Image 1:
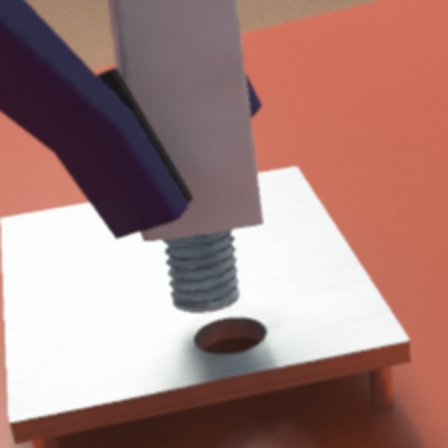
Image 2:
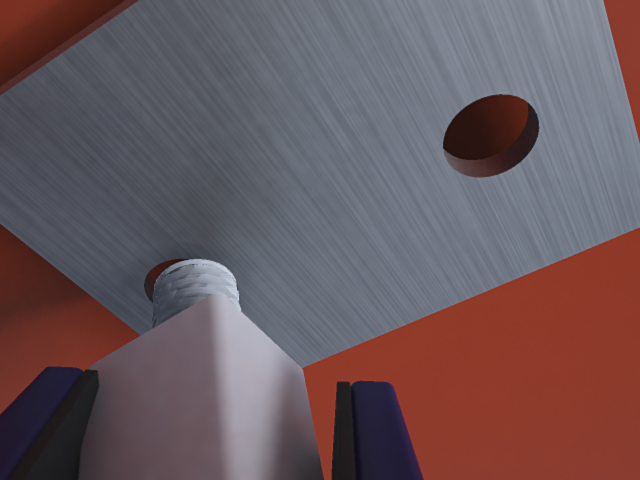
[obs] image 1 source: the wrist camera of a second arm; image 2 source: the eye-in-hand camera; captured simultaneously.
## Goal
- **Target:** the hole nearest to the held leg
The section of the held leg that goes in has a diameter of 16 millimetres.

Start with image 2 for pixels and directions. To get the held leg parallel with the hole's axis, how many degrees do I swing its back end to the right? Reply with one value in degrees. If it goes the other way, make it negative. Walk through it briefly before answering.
Tip at (195, 288)
30 mm back along its center line: (204, 424)
If it were straight, that would be at (179, 431)
The difference has a component of 23.0 px to the right
At about 6.73 px/mm, that's 23.0 / 6.73 = 3.4 mm
Its back end leans asin(3.4 / 30) = 7° that way, so its tip points to the left
Answer: -7
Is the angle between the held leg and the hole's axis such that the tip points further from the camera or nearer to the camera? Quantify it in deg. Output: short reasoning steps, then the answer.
If it were straight, the held leg would be seen about 46° from end-on
It's seen about 43° from end-on
Its back end leans 46 - 43 = 3° nearer to the camera, so its tip points further from the camera
Answer: 3° further
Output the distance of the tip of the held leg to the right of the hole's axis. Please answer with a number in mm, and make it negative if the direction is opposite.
1.9
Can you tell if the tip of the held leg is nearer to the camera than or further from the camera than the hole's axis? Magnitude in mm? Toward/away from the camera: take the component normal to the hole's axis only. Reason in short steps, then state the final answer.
Image 2: tip at (195, 288), hole at (185, 288)
Image 1: tip at (206, 301), hole at (230, 335)
Let g be the gap along the axis, d the offset away from image 2's camera, and s the offset to the right in image 2
s ≈ 1.9 mm
In image 2 it looks -0.2 mm out along the axis: 0.72 g + 0.7 d - 0.01 s = -0.2
In image 1 it looks 8.3 mm out along the axis: 0.86 g - 0.3 d + 0.41 s = 8.3
Solving: g = 6.4 mm, d = -6.8 mm
Answer: 6.8 mm nearer
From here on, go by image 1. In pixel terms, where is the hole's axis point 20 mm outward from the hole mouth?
(219, 255)
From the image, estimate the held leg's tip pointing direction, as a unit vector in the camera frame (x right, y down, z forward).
[0.08, 0.94, 0.34]
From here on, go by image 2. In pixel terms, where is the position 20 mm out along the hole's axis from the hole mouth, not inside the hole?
(175, 369)
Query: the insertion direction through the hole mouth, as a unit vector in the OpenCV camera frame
[-0.06, -0.66, 0.75]
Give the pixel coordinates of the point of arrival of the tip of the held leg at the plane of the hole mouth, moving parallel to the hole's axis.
(198, 265)
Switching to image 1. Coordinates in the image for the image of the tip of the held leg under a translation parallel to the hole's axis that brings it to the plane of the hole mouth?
(209, 325)
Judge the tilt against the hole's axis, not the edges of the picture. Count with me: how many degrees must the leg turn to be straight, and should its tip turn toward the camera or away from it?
7 degrees, away from the camera.
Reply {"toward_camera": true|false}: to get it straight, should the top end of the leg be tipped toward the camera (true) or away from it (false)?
{"toward_camera": true}
